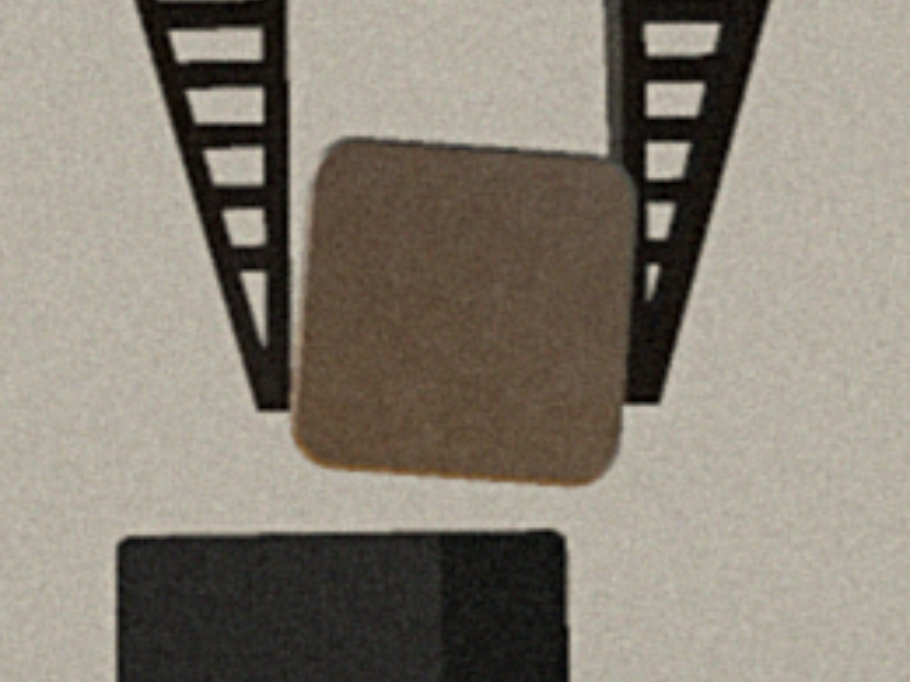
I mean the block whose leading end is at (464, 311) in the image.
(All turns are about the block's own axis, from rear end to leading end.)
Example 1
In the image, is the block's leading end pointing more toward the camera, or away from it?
toward

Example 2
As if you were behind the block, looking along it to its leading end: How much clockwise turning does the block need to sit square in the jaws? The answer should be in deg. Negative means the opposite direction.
5

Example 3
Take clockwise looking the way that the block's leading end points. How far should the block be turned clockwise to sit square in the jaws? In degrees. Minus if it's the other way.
5

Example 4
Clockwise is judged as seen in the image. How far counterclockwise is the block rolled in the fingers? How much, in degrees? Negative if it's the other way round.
-5
